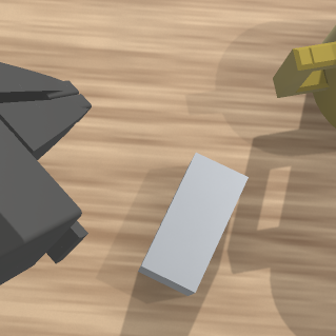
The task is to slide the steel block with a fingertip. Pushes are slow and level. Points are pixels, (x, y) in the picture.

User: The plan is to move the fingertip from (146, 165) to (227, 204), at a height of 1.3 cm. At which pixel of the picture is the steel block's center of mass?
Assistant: (191, 225)

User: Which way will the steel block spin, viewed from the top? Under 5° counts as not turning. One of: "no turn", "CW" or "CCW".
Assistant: CW
